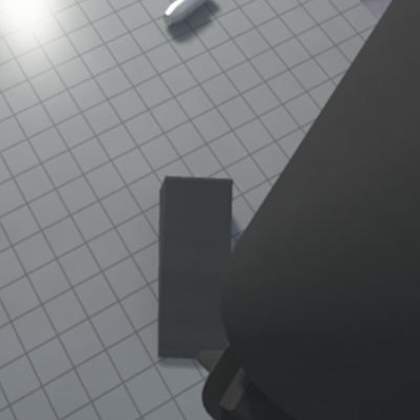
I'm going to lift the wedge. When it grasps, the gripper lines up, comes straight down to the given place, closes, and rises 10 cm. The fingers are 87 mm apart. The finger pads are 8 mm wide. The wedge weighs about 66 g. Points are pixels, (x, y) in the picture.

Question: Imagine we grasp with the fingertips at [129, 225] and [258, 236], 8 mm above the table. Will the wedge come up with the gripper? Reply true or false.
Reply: true
